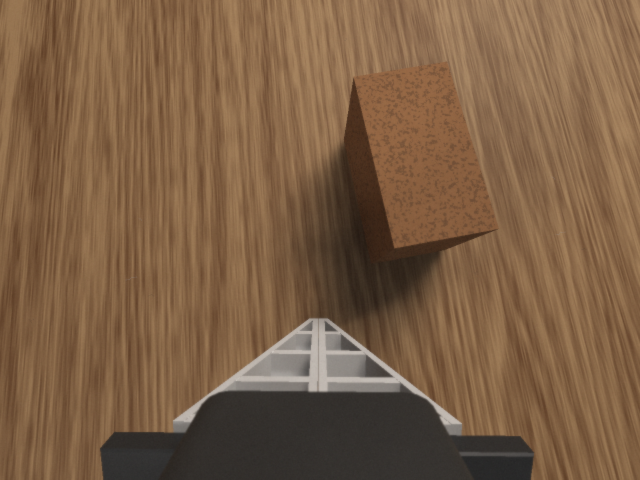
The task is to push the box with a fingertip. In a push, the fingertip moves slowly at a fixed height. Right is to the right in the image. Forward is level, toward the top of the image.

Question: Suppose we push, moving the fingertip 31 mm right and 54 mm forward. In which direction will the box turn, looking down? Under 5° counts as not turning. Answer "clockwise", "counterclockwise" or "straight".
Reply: counterclockwise

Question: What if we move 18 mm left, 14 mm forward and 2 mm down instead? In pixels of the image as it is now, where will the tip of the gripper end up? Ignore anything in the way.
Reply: (283, 299)

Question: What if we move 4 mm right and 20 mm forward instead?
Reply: (326, 286)

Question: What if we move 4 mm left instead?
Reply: (311, 327)

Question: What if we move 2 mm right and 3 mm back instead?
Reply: (323, 333)

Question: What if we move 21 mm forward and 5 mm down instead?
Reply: (318, 284)
